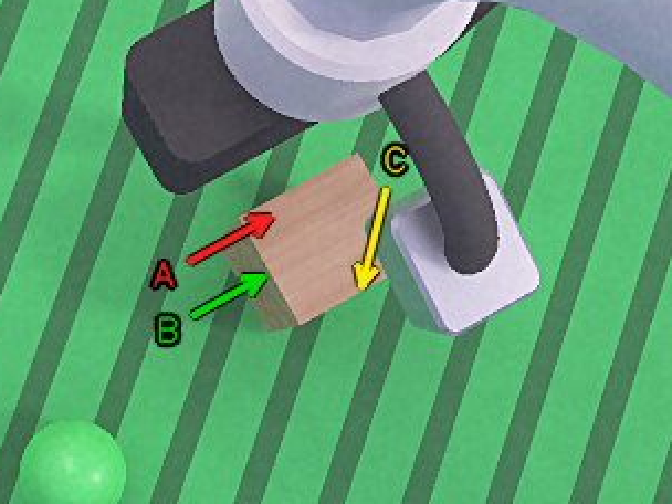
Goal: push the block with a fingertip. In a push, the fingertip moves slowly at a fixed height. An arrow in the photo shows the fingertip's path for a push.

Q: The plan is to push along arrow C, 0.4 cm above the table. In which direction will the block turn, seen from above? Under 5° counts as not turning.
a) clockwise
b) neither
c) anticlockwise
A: a

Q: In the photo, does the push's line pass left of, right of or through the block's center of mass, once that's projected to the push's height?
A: Right of it

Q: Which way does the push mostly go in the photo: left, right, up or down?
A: down

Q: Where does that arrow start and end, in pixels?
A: From (386, 190) to (362, 285)
